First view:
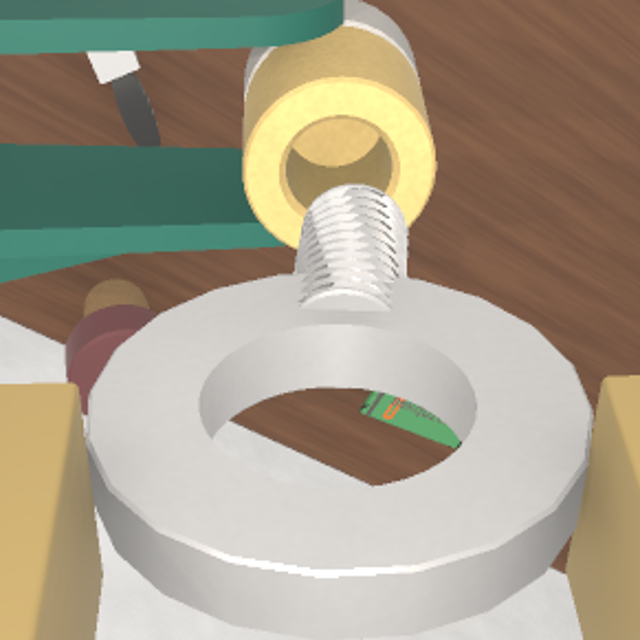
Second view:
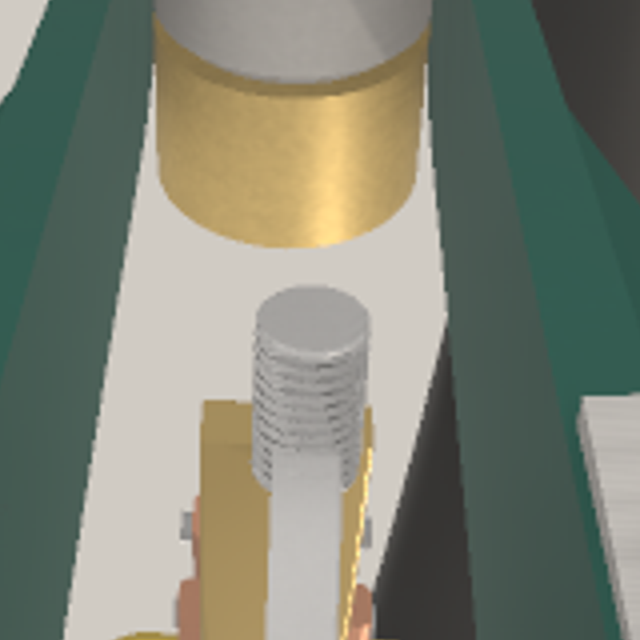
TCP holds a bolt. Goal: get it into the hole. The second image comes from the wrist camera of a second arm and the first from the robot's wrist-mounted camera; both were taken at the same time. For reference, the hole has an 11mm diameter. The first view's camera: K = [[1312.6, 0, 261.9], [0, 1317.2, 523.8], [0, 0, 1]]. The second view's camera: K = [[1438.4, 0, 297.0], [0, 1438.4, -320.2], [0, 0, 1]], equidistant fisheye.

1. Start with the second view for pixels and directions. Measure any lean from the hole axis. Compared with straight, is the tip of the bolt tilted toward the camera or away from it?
The tip is tilted 6° away from the camera.

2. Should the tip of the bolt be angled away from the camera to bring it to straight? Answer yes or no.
no

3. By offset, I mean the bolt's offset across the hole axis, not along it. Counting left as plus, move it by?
2.6 mm

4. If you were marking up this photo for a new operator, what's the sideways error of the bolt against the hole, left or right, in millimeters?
Right, 2.6 mm

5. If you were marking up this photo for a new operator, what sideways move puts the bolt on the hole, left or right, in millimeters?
Left, 2.6 mm
